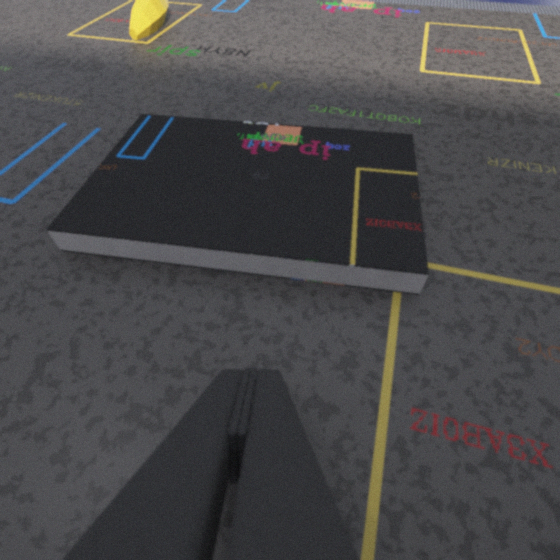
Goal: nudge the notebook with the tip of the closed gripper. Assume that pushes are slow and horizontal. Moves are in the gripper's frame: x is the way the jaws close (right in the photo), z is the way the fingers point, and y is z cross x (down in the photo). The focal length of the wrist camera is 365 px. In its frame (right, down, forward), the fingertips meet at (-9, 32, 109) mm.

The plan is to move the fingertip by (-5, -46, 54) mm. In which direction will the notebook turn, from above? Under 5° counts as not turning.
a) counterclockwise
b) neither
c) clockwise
b

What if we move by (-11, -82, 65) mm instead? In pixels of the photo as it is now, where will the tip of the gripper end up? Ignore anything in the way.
(236, 137)

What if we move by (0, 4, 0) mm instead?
(251, 399)

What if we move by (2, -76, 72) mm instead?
(266, 154)

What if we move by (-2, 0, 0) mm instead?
(246, 386)
